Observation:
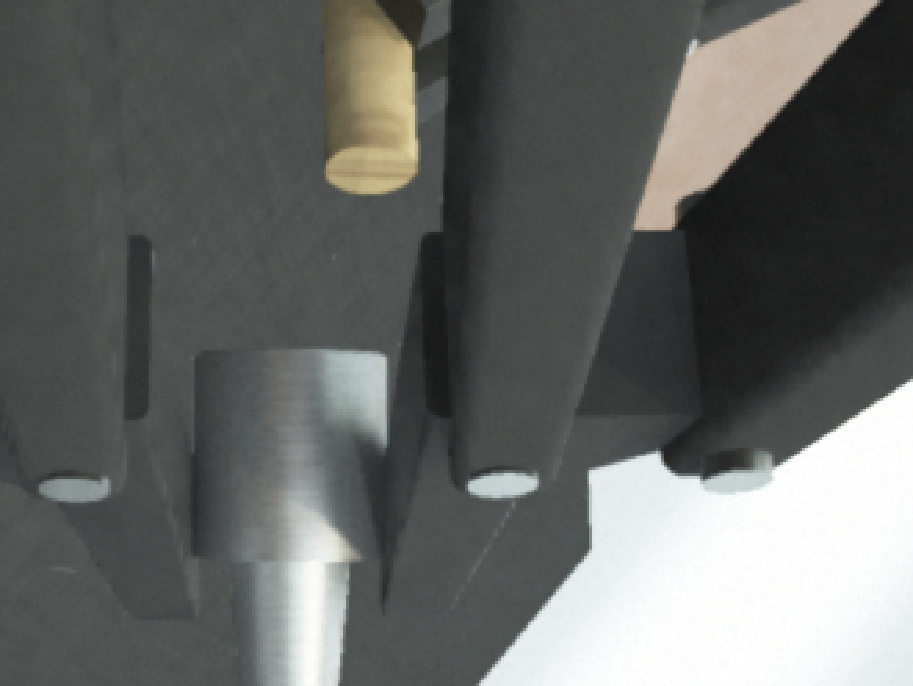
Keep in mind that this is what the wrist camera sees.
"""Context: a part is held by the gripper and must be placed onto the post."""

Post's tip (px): [371, 169]
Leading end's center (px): [288, 355]
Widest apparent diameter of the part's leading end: 194 px
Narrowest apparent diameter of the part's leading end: 14 px
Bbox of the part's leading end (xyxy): [192, 347, 386, 361]
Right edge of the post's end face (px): [416, 168]
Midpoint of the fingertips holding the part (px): [289, 552]
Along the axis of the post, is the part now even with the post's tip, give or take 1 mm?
No
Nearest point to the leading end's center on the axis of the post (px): [377, 389]
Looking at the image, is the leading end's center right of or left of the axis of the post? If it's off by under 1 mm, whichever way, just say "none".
Left
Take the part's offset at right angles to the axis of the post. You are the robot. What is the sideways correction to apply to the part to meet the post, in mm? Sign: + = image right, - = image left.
+8.1 mm
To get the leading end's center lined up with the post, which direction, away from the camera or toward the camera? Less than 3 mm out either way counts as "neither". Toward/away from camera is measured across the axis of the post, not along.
Away
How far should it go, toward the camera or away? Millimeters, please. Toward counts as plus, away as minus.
-8.1 mm
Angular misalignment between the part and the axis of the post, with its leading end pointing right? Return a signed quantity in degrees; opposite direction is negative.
1
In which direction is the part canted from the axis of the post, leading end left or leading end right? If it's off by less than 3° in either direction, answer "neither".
neither
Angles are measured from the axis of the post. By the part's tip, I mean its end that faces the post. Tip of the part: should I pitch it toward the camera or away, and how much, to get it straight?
Away, 21°
